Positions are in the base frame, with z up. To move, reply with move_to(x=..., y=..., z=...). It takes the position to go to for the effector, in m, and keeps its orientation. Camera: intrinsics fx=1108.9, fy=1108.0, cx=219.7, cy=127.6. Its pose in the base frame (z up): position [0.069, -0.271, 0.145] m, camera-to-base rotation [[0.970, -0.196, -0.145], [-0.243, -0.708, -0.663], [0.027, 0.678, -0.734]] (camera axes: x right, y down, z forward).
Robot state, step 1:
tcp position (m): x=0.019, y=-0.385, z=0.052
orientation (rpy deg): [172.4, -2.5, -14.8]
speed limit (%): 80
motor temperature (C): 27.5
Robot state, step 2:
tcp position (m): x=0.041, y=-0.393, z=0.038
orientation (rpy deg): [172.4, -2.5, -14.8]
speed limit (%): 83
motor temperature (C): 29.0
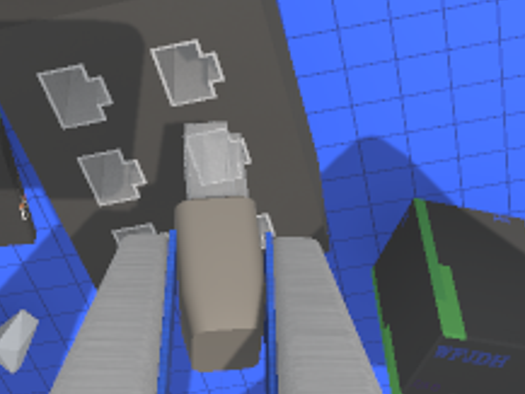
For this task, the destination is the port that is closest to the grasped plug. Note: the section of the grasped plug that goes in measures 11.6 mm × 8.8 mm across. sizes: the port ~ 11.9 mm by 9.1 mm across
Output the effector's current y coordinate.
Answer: -0.393
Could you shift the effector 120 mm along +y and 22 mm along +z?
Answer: move_to(x=0.041, y=-0.273, z=0.060)
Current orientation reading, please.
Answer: [172.4, -2.5, -14.8]
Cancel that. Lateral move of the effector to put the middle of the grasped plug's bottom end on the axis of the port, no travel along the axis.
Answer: move_to(x=0.038, y=-0.390, z=0.038)
